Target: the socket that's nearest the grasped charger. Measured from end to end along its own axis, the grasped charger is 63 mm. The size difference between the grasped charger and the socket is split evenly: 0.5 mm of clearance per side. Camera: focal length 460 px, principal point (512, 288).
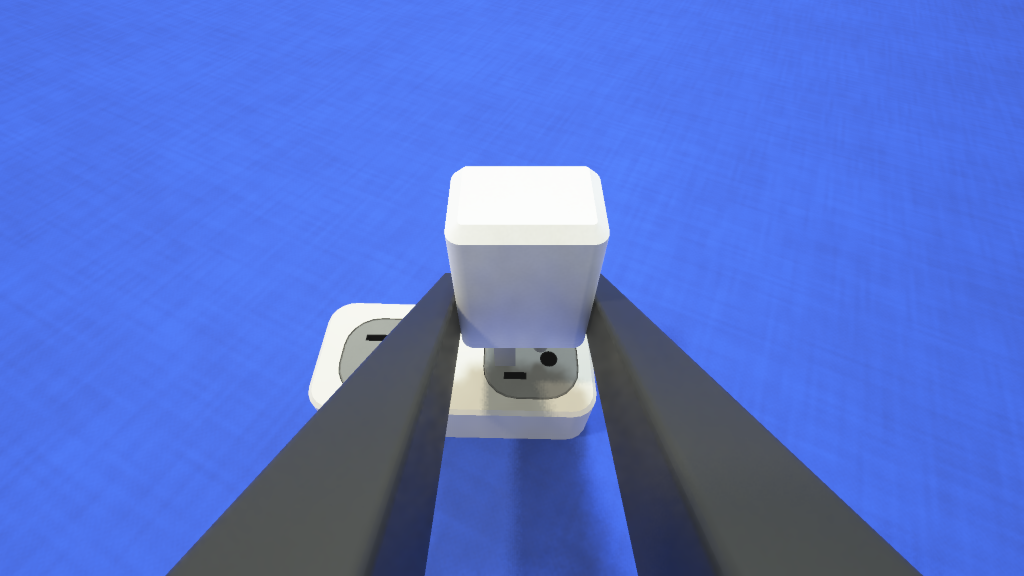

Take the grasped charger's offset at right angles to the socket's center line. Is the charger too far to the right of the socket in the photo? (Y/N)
N

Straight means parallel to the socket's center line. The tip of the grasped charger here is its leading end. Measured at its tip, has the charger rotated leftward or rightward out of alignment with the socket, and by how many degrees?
Rightward, 2°
